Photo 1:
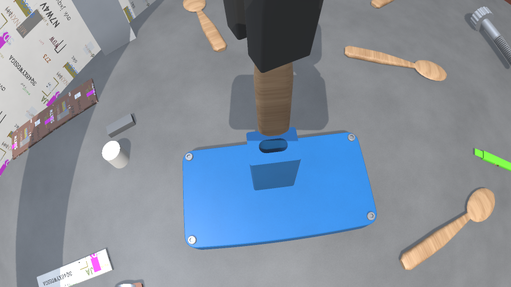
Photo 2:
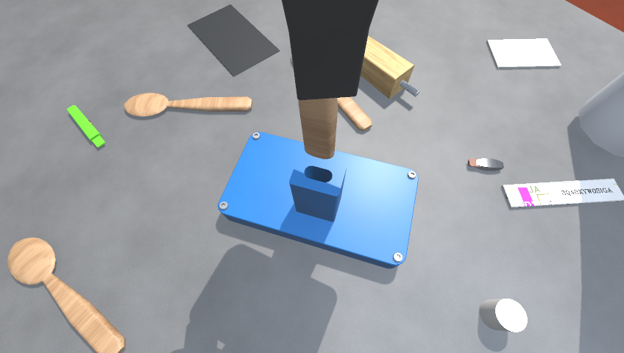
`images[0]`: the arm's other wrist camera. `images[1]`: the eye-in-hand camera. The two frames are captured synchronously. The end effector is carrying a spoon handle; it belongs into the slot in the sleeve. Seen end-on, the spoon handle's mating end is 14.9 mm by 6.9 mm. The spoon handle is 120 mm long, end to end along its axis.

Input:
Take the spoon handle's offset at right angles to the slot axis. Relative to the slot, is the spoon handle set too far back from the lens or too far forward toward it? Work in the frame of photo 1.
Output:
Too far forward toward the lens, 2 mm.
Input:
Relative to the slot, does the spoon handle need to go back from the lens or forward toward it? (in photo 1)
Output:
Back from the lens, 2 mm.
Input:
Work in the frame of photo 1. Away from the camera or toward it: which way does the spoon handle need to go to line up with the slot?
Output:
away
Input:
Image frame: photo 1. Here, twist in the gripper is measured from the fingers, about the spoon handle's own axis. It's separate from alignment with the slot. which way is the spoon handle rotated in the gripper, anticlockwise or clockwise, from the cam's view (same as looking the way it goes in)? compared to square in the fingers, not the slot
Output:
clockwise
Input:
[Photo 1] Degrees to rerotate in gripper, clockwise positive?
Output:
-21°
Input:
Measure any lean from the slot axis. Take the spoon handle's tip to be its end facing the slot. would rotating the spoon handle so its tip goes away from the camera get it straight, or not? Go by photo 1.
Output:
yes
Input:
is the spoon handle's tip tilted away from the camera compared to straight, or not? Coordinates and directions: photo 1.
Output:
no
